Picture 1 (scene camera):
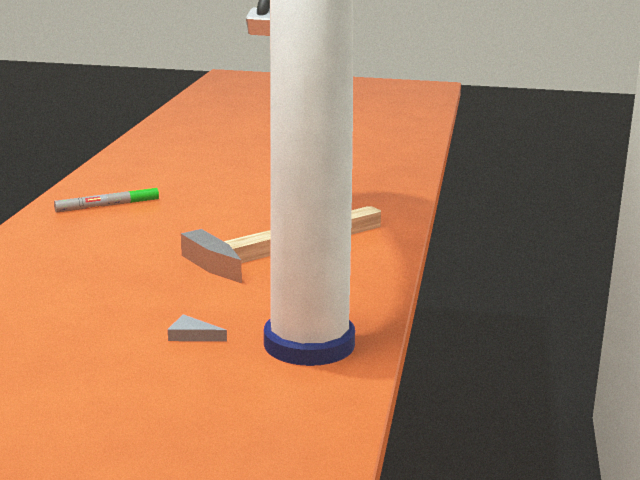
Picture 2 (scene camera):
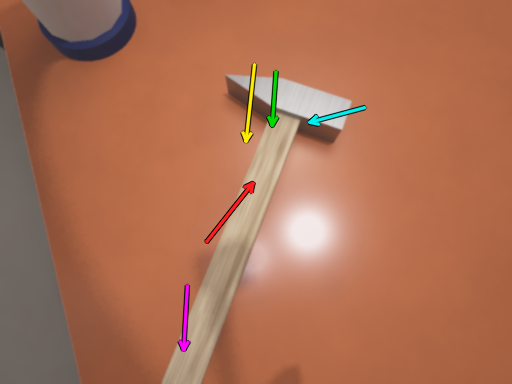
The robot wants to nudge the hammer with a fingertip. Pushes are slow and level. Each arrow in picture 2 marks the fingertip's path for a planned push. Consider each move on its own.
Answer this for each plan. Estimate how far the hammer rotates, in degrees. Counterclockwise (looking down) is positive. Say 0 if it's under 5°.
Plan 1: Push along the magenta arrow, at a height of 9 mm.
0
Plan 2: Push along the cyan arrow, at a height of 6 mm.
0
